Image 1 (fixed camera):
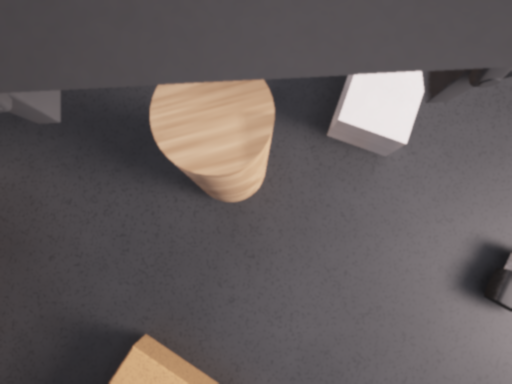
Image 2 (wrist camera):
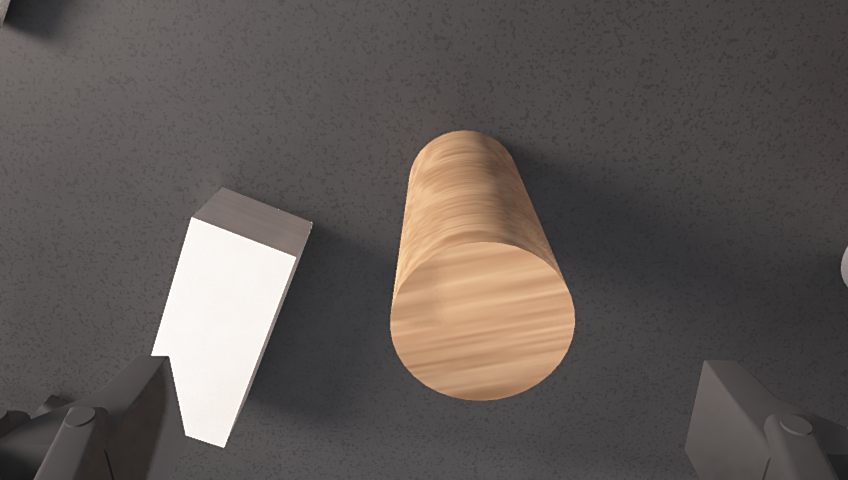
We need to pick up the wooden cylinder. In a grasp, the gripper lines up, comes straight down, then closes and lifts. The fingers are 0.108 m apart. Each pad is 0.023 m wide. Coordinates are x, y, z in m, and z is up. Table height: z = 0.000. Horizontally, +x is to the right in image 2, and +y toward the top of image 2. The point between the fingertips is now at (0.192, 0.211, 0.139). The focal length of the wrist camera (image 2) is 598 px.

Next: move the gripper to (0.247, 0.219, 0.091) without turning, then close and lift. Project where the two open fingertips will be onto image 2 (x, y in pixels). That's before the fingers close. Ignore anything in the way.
(437, 268) and (829, 270)

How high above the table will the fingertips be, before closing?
0.091 m

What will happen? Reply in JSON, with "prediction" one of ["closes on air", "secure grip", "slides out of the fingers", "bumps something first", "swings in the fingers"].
{"prediction": "bumps something first"}

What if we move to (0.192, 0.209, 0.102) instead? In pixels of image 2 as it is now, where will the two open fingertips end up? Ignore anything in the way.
(234, 318) and (637, 321)

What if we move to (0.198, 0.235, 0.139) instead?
(187, 304) and (745, 308)
